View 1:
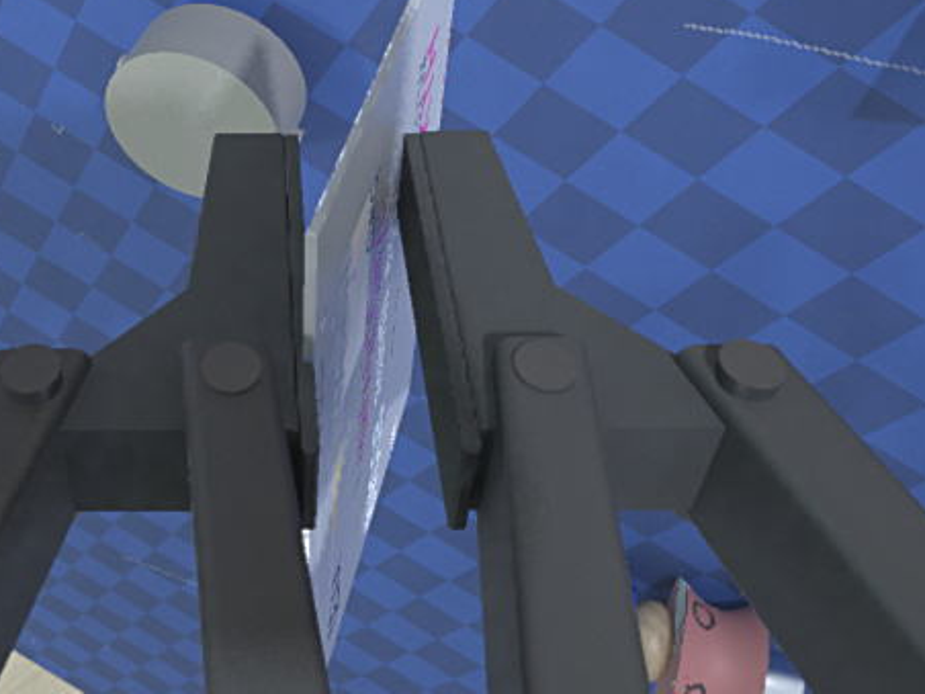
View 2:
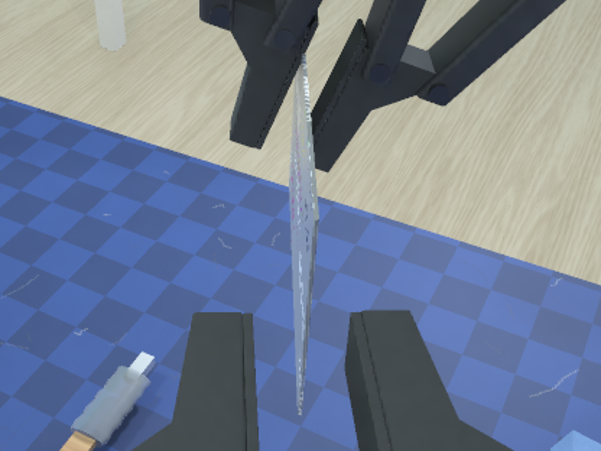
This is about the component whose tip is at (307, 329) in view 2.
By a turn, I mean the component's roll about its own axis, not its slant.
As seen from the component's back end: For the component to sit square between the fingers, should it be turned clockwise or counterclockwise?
counterclockwise
